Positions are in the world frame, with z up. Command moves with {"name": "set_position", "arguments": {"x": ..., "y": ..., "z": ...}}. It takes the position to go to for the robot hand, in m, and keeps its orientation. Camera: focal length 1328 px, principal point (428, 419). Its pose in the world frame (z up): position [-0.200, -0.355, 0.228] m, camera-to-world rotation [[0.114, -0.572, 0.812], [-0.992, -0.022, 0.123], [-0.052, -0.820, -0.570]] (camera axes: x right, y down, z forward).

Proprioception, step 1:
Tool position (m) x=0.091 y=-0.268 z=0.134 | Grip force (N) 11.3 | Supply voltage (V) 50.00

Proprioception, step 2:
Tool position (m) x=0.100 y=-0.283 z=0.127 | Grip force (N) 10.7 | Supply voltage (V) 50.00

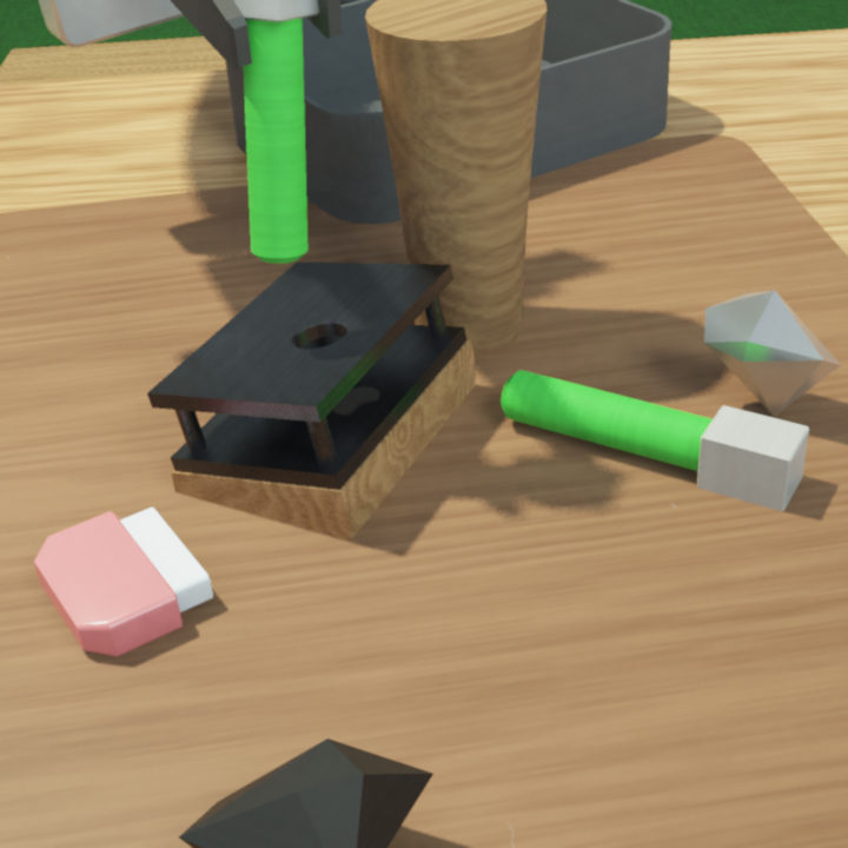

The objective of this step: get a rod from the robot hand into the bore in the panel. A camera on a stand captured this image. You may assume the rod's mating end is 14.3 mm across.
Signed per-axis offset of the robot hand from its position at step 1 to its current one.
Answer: x=0.009 y=-0.015 z=-0.007
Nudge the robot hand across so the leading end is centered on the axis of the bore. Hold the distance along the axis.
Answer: {"name": "set_position", "arguments": {"x": 0.105, "y": -0.286, "z": 0.127}}
